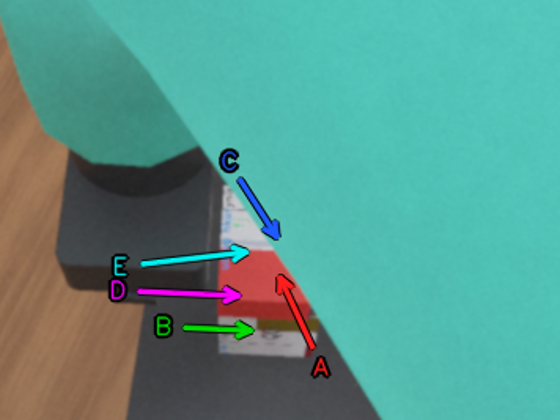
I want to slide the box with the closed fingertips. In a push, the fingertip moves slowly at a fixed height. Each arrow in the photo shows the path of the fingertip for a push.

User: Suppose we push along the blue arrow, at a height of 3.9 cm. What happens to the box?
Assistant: It slides, and turns clockwise by about 10° (seen from above).
